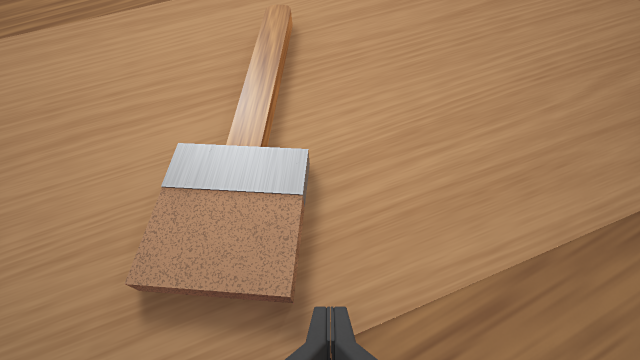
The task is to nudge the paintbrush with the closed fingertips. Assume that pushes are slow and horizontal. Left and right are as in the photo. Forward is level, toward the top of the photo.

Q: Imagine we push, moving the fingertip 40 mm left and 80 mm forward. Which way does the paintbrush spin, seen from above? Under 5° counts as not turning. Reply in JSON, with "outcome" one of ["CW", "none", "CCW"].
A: {"outcome": "CW"}
